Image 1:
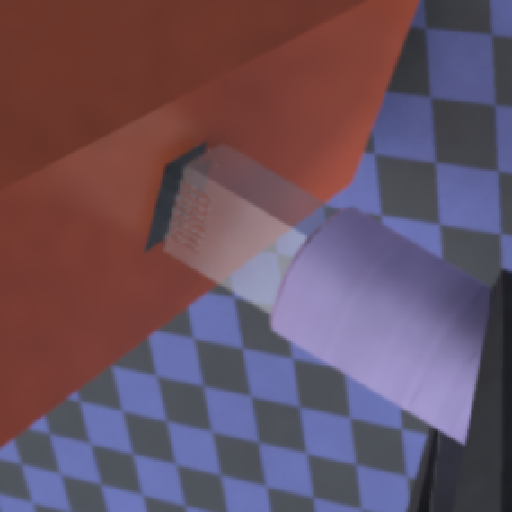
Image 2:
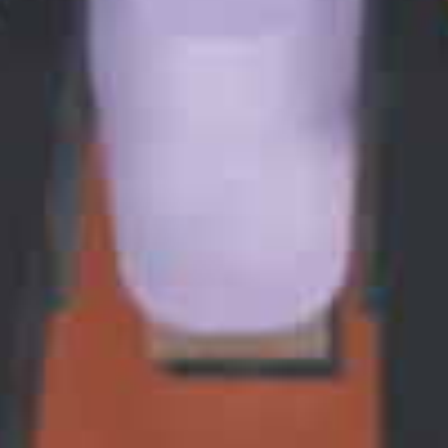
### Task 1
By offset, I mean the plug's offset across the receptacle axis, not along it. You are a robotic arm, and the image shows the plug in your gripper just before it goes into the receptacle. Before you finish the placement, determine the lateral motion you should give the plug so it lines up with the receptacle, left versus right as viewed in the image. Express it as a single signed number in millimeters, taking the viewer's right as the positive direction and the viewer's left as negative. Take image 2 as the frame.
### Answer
+1 mm
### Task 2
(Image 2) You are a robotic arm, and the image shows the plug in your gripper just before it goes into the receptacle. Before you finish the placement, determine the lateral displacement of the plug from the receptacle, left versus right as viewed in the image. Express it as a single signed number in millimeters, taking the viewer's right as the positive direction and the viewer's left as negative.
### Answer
-1 mm
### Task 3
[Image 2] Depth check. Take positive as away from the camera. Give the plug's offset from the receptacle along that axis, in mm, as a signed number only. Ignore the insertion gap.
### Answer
+1
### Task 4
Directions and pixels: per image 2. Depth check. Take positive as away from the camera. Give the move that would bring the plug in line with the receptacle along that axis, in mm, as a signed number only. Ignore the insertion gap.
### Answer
-1
